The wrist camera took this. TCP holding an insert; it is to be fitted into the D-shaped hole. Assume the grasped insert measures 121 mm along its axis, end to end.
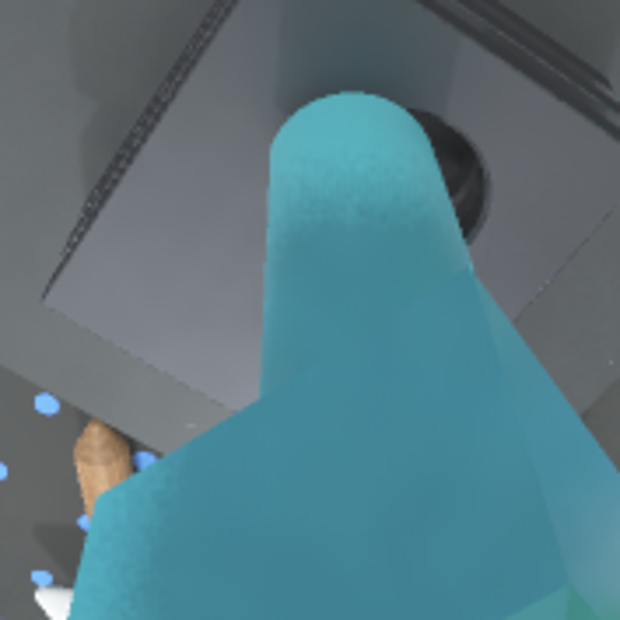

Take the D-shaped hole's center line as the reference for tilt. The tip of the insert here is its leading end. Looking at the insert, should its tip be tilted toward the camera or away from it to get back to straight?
toward
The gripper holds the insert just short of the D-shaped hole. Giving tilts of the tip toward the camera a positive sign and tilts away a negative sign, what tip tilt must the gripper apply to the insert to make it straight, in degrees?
+5°
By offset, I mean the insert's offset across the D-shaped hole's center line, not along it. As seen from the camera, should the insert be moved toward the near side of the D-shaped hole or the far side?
far
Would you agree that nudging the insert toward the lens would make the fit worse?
Yes
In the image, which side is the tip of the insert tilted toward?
Left
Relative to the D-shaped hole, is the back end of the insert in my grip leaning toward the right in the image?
Yes
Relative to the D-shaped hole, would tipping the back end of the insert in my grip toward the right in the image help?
No
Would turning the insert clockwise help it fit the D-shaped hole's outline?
No.
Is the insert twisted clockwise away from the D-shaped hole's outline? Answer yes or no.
Yes
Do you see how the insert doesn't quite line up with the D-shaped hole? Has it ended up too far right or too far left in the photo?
It's ended up too far left.
